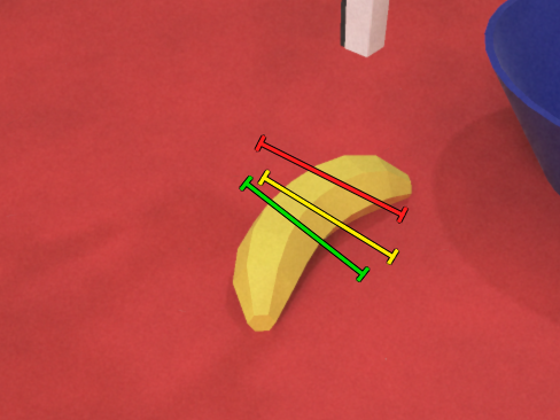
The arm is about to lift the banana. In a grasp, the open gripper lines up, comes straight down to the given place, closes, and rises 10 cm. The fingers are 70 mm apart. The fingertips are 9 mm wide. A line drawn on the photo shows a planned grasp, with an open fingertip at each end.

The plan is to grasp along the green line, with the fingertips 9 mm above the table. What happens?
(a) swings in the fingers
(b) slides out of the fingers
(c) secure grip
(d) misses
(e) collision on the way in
c
